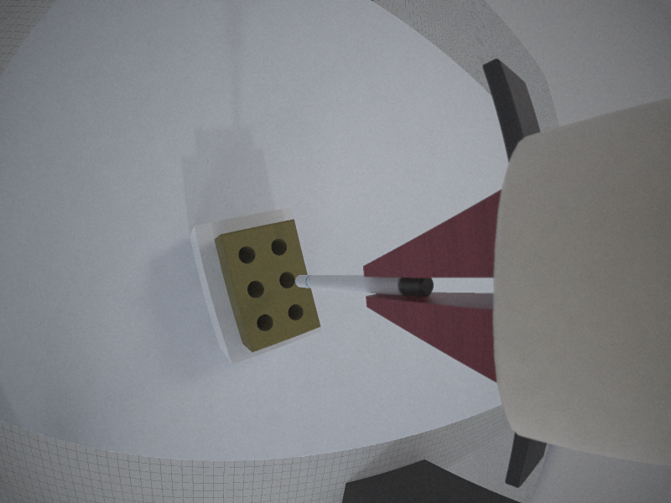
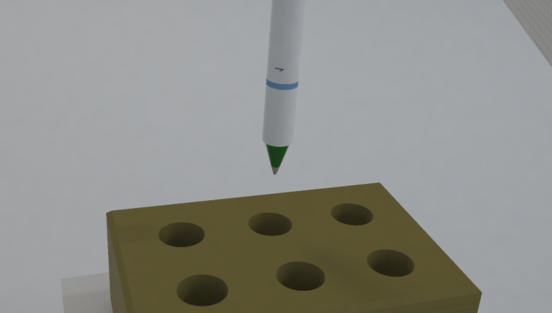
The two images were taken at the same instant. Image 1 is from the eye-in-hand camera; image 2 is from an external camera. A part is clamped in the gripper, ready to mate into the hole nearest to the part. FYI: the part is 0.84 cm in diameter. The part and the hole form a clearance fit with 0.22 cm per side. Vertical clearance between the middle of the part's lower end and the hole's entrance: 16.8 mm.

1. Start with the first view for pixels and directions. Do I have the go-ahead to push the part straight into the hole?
Yes. It's lined up and straight, so slide it straight in.
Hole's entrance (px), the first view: (287, 280)
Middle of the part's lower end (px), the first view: (294, 280)
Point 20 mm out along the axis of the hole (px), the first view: (297, 280)
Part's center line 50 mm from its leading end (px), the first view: (330, 282)
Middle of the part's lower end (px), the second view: (274, 174)
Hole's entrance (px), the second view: (270, 223)
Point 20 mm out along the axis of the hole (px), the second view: (274, 162)
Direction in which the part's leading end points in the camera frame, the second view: [-0.07, 0.90, 0.44]
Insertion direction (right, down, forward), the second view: [-0.06, 0.90, 0.44]
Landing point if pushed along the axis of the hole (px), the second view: (271, 225)
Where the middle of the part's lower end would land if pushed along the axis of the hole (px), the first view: (286, 280)
